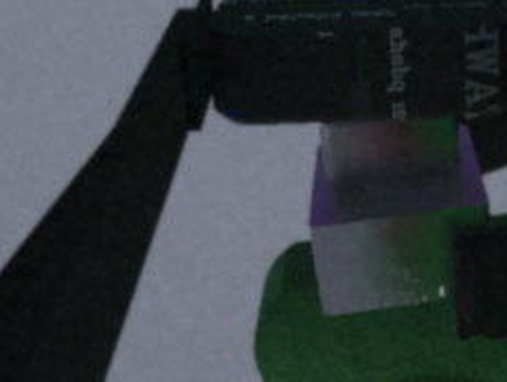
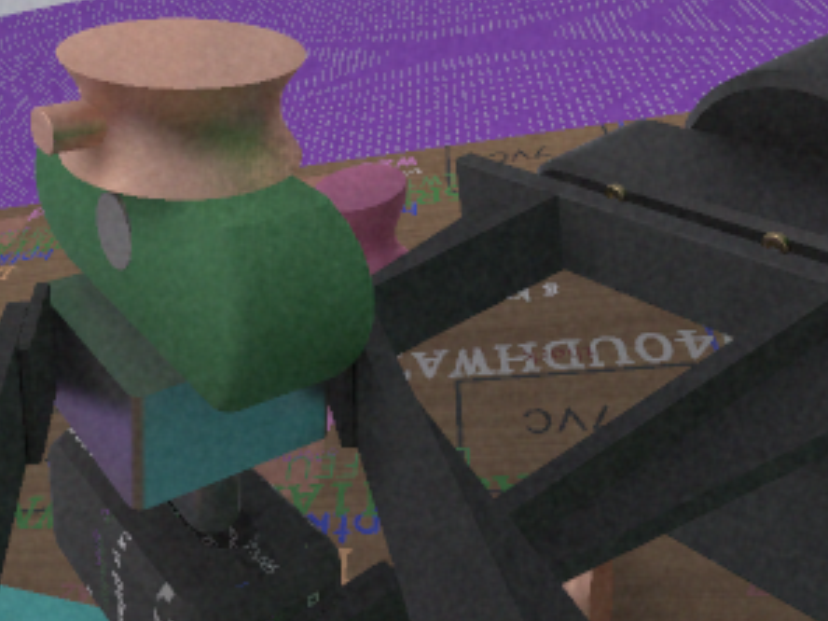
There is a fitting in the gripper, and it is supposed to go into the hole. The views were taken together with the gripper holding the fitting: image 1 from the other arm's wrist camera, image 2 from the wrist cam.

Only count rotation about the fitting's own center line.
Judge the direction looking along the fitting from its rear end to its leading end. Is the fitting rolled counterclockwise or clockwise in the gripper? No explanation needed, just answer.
Counterclockwise
